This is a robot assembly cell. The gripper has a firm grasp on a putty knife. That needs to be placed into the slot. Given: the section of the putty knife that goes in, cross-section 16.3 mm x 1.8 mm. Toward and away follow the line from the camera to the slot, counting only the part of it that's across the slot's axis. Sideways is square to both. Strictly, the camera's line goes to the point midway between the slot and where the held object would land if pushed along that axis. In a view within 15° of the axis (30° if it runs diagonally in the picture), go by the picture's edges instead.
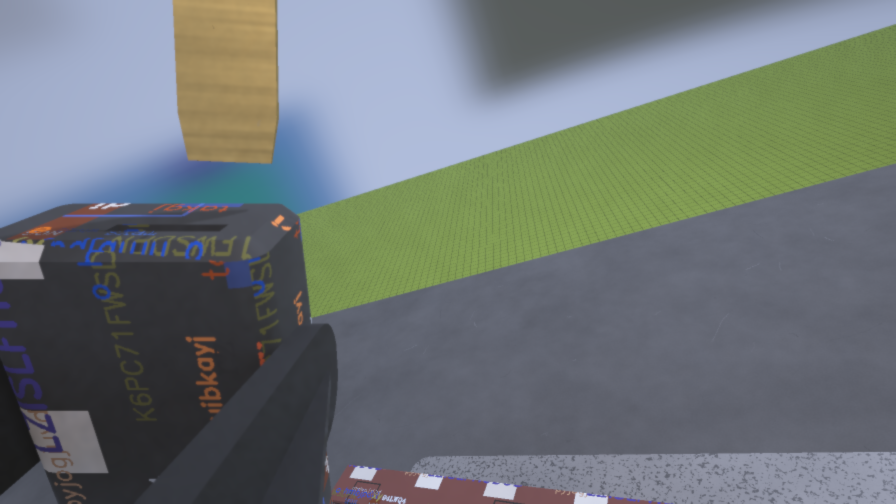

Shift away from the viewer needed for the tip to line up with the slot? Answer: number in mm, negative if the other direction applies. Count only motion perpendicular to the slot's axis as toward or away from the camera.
-9
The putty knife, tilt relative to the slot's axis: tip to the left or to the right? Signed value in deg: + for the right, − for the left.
-8
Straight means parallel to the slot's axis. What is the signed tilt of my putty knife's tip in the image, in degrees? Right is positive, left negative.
-8°
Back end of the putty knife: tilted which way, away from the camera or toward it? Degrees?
Away from the camera, 10°
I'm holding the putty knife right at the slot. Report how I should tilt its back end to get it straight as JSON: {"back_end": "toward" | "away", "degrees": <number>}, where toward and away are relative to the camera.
{"back_end": "toward", "degrees": 10}
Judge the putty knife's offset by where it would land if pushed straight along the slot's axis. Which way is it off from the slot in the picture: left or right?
Right
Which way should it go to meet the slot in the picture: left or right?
Left
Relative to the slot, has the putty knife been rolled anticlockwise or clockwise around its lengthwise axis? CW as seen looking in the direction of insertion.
anticlockwise
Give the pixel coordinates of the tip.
(230, 162)
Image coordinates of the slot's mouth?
(167, 227)
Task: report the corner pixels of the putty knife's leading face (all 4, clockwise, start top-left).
(188, 160), (270, 163), (272, 163), (190, 160)
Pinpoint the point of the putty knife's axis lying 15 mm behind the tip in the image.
(228, 73)
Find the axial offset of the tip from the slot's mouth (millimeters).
8 mm
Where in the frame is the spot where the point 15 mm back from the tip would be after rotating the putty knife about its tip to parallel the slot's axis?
(216, 71)
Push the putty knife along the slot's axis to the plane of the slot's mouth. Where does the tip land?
(237, 204)
